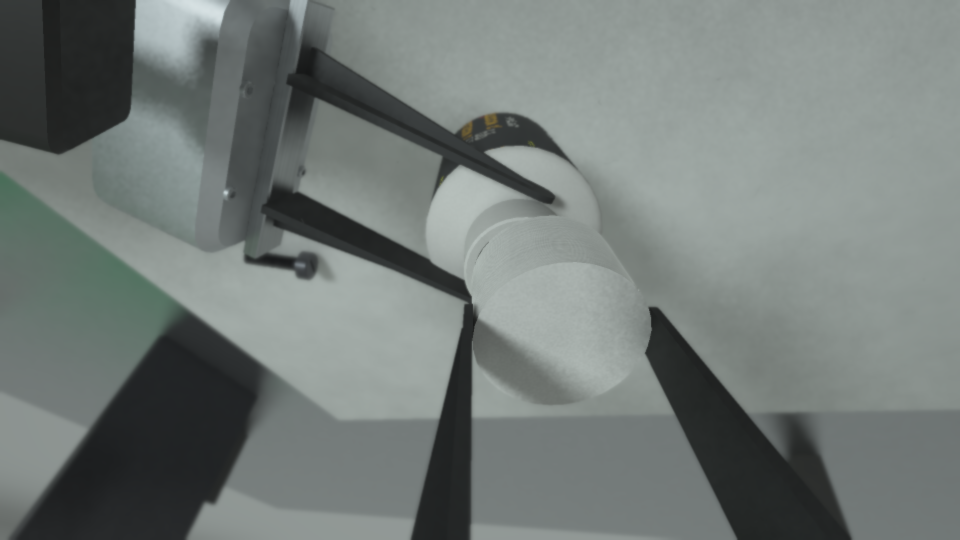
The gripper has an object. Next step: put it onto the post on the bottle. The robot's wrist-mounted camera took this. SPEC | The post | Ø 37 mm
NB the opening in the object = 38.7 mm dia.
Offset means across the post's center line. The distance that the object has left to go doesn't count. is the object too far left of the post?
no
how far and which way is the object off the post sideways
5.8 mm right
